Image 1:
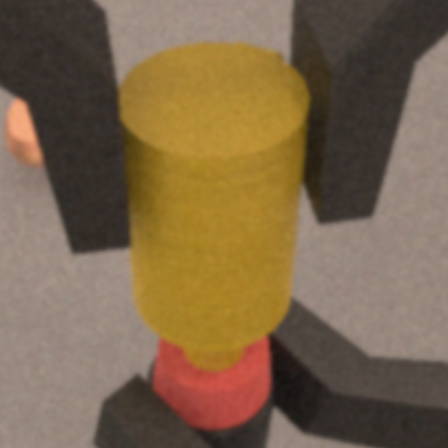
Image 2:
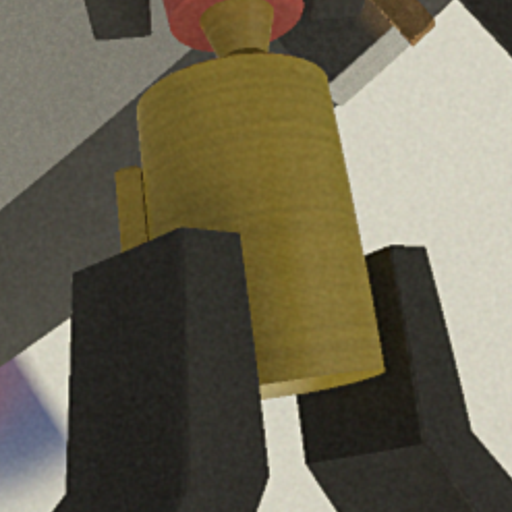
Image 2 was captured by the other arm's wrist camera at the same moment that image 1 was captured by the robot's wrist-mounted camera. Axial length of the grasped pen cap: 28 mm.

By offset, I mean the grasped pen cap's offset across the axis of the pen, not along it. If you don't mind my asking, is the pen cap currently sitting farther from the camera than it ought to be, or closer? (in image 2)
farther
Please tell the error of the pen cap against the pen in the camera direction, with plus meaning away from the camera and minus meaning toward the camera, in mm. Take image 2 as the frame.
+1.7 mm
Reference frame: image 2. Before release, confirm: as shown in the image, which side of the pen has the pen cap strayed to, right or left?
Left
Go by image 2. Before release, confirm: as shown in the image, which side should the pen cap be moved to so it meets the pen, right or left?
Right
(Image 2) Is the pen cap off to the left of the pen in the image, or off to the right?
It's off to the left.
